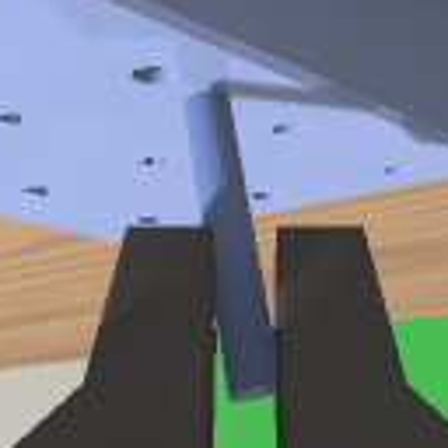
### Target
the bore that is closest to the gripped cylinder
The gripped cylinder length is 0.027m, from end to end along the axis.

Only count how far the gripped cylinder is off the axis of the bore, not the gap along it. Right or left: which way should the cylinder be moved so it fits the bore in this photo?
left
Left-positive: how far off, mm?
-5 mm
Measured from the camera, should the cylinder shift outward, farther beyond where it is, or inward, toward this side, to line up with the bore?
Inward
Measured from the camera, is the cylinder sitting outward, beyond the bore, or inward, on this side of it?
Outward
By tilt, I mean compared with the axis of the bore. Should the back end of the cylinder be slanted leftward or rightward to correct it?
It should be slanted leftward.
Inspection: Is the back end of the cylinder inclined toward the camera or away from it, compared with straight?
The back end is inclined 6° toward the camera.
